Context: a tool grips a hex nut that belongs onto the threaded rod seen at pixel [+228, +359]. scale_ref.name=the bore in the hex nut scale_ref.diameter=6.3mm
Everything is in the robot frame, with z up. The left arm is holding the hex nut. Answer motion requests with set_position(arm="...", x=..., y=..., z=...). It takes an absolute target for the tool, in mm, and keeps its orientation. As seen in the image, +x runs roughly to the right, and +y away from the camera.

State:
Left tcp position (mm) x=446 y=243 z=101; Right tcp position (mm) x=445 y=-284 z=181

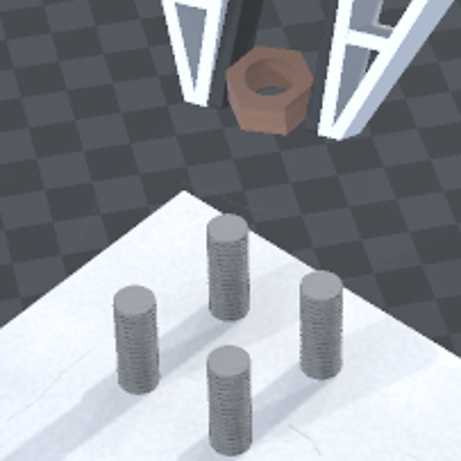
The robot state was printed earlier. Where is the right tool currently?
x=445 y=-284 z=181
